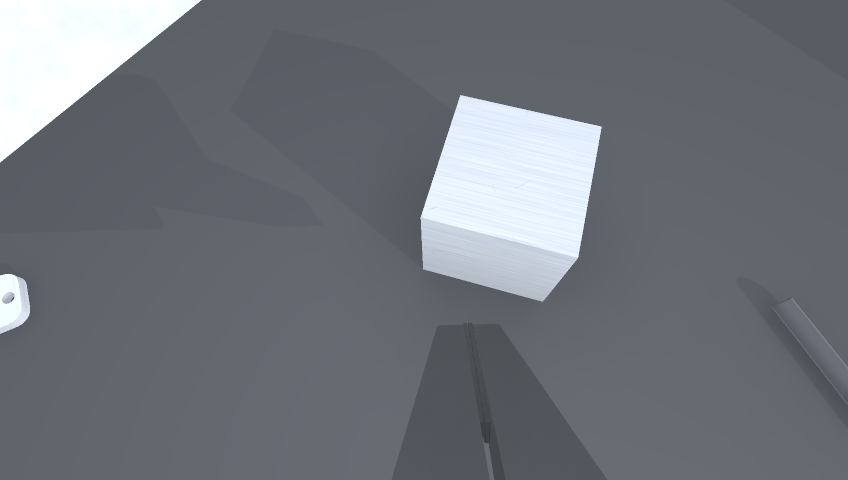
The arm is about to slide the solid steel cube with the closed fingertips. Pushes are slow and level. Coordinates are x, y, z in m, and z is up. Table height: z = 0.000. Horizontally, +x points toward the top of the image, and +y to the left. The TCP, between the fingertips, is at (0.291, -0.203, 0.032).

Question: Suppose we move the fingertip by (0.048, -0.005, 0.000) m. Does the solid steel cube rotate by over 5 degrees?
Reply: Yes
